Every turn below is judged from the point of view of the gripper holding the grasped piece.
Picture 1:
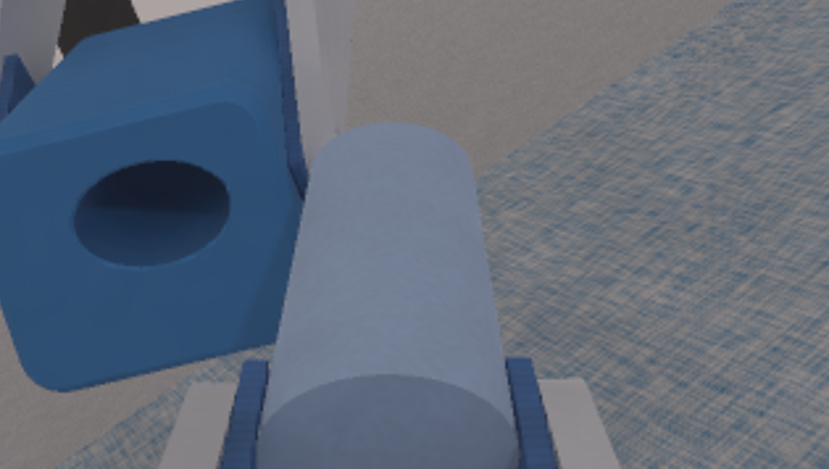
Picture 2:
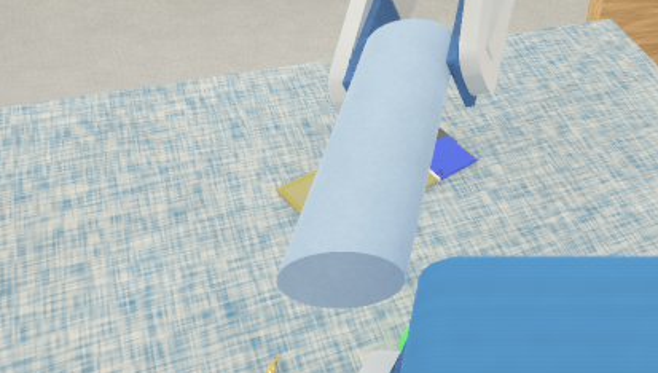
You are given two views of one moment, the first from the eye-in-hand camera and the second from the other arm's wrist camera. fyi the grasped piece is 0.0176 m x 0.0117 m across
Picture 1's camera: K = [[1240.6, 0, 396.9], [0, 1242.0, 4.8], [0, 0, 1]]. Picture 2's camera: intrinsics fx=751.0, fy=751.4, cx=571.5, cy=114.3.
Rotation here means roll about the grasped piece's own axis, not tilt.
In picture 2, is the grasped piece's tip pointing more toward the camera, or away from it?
toward
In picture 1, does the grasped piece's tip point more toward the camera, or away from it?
away
